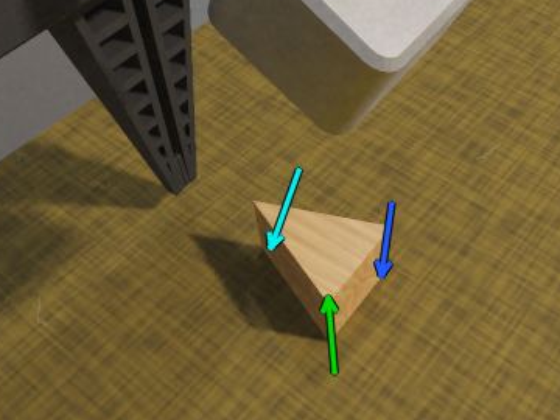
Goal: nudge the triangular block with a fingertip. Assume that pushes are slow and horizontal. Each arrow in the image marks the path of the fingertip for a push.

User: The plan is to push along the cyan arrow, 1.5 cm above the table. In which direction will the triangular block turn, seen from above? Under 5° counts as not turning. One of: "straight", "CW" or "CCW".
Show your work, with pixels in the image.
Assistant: The push goes from (299, 169) to (271, 247).
In the image, it goes mostly down.
The center of mass is at (324, 264).
The push's line passes left of the center of mass.
Pushing down, left of the center of mass, turns it counterclockwise.
Answer: CCW
